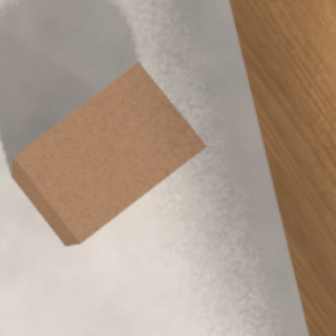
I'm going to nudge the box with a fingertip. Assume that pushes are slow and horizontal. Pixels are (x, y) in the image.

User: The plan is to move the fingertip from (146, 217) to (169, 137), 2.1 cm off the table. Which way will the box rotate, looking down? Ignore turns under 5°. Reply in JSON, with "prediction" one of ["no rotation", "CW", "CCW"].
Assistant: {"prediction": "CCW"}

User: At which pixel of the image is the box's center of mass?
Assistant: (98, 163)
